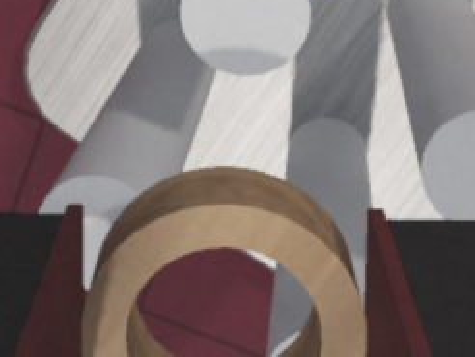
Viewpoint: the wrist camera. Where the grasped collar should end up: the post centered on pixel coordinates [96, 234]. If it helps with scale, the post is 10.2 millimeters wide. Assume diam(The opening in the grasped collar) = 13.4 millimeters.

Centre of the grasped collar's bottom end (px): [224, 288]
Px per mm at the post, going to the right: 12.1
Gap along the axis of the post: 7.4 mm
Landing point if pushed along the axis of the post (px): [233, 240]
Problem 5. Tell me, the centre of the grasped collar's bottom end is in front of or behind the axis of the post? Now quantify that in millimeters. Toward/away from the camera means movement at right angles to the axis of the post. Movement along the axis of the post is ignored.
In front, 3.5 mm
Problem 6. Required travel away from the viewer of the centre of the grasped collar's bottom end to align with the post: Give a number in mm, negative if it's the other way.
3.5
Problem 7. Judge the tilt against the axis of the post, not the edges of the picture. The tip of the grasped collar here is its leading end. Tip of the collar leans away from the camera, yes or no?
Yes
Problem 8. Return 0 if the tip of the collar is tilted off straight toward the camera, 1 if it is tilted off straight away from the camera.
1
